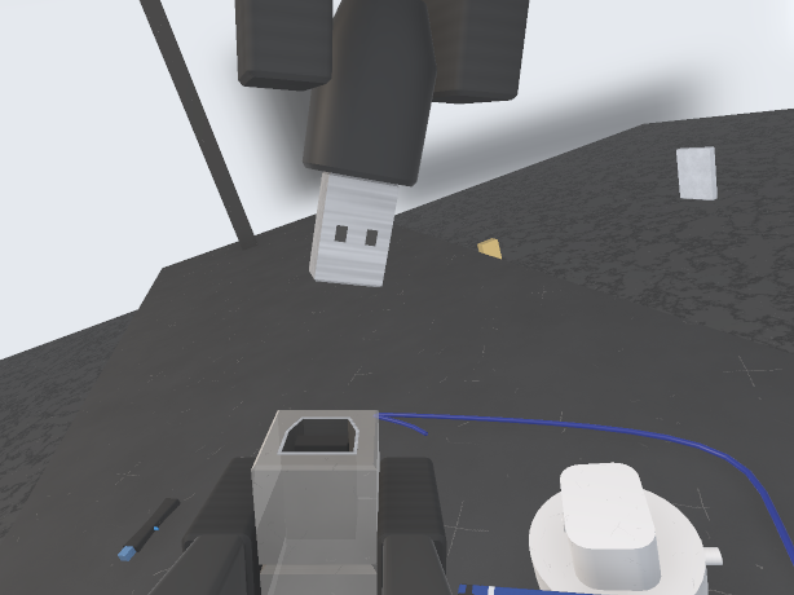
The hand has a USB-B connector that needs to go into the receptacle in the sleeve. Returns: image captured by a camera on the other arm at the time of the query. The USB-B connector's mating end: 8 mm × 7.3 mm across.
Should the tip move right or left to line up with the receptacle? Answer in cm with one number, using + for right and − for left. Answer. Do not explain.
-0.31
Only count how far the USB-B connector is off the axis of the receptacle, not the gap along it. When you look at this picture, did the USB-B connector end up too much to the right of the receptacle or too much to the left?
right
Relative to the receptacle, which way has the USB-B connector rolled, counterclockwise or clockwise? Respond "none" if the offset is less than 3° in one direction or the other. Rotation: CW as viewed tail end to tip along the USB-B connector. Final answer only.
counterclockwise
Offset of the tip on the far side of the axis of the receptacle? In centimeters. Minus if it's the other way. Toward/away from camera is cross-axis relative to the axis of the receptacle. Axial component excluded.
0.41
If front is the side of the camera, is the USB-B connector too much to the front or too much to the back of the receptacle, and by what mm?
Too much to the back, 4.1 mm.
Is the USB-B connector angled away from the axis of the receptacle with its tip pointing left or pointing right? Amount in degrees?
left, 10.0°
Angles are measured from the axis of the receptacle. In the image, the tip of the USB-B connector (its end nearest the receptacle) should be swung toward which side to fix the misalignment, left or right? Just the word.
right
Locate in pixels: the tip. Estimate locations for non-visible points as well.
(342, 277)
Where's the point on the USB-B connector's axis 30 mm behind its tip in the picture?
(384, 6)
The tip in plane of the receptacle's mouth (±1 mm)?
no
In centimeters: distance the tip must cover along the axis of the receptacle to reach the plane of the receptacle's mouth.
1.88 cm
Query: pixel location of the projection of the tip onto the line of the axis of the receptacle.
(315, 286)
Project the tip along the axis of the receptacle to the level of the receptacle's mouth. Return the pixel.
(345, 416)
